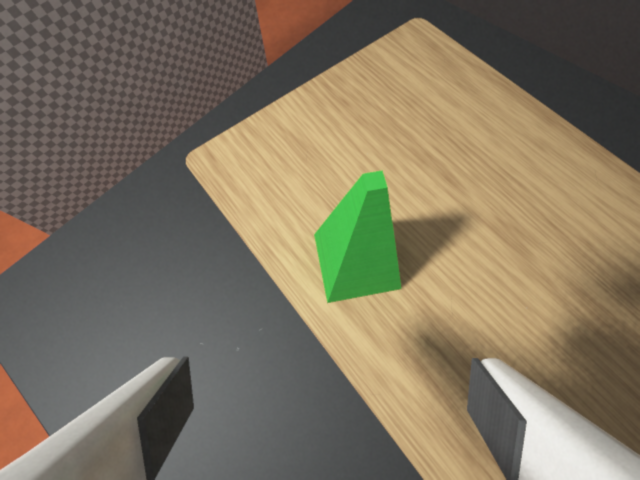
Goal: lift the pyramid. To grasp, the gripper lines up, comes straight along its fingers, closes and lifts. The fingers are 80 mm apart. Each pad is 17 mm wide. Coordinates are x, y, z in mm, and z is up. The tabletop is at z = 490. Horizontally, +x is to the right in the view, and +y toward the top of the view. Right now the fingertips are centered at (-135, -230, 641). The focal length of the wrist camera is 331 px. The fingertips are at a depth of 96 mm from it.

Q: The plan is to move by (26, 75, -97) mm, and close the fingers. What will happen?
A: It's held firmly, and lifts cleanly.

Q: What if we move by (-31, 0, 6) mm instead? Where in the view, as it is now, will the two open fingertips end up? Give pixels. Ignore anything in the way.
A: (72, 382) and (361, 384)

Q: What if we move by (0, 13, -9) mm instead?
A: (208, 337) and (450, 338)

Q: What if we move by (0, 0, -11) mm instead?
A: (205, 381) and (455, 383)

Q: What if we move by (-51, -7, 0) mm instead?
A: (11, 410) and (289, 412)

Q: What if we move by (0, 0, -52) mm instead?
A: (237, 380) and (421, 381)

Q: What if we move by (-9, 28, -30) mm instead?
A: (208, 307) and (405, 307)

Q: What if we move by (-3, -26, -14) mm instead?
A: (186, 474) and (453, 477)

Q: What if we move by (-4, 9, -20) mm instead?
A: (204, 355) and (429, 356)
